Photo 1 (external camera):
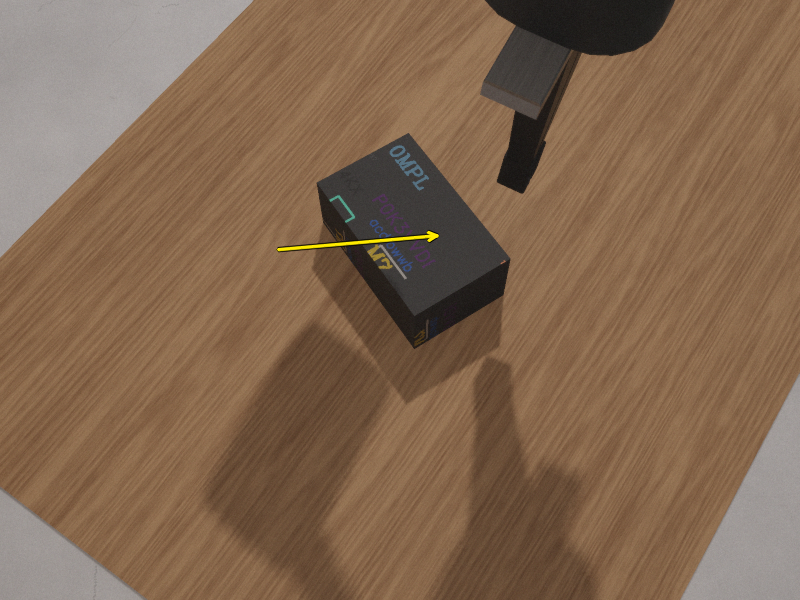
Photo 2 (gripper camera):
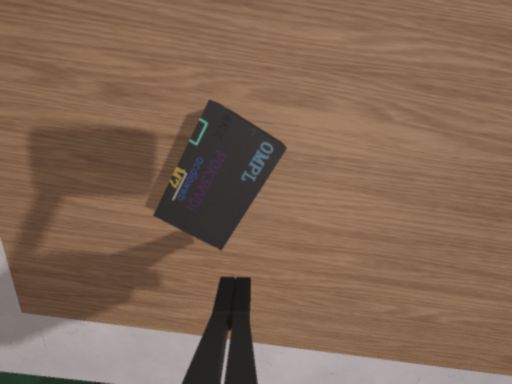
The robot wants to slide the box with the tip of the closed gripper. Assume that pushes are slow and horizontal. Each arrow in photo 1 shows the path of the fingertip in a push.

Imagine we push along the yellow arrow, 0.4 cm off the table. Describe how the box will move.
It slides, and turns clockwise by about 45° (seen from above).
